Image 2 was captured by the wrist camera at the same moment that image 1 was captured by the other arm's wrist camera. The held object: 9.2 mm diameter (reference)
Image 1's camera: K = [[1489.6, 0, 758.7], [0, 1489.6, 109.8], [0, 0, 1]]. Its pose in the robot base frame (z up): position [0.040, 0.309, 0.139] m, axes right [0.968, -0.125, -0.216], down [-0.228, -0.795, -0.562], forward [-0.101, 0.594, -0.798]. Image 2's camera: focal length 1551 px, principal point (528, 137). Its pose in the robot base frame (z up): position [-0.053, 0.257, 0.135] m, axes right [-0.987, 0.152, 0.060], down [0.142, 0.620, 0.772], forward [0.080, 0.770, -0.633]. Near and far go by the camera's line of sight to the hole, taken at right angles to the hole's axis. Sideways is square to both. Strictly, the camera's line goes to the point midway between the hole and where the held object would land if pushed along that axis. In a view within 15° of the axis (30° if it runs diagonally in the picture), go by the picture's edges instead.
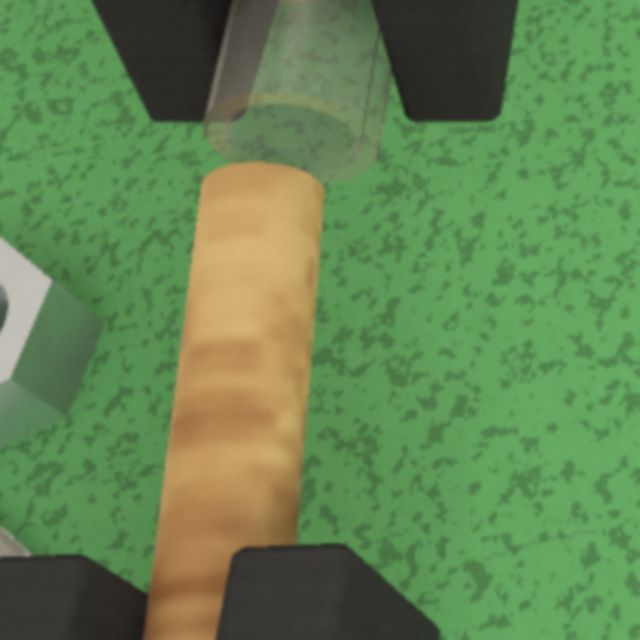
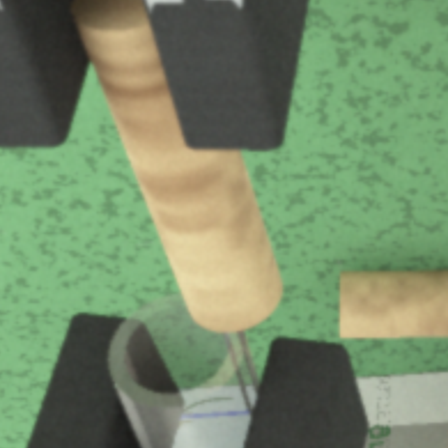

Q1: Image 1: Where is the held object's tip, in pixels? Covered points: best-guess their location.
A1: (263, 190)
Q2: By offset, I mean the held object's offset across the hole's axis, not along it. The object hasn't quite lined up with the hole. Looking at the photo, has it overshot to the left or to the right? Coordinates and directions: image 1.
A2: It has overshot to the left.
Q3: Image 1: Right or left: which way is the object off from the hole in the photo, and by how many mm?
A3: Left, 1.4 mm
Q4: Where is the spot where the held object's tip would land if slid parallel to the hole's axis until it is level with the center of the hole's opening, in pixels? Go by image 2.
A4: (236, 297)
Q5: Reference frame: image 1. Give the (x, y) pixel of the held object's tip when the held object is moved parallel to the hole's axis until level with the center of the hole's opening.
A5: (265, 184)
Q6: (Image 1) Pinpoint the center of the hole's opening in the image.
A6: (293, 140)
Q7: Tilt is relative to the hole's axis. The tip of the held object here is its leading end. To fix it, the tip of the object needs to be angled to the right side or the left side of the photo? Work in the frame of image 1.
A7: It needs to be angled to the right side.
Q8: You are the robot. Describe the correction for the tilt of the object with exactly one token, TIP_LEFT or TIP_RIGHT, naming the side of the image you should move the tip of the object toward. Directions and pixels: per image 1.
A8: TIP_RIGHT
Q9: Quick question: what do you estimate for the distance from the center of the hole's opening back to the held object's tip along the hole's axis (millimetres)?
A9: 0.5 mm
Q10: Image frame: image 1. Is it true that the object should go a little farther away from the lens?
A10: No
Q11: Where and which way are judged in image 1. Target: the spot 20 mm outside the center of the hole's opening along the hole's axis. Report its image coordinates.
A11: (245, 388)
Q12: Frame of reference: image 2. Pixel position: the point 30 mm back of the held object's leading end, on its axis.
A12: (155, 68)
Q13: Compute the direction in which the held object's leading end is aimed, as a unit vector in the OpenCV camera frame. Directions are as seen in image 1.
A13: [-0.08, -0.86, 0.51]
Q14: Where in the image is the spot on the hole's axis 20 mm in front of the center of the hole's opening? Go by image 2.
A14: (130, 219)
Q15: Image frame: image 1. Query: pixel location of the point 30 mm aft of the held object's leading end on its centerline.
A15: (223, 577)
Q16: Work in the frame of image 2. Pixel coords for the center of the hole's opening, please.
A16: (177, 348)
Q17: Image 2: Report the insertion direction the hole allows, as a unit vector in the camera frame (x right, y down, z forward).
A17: [0.03, 0.65, 0.76]
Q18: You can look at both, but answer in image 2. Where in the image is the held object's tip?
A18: (235, 294)
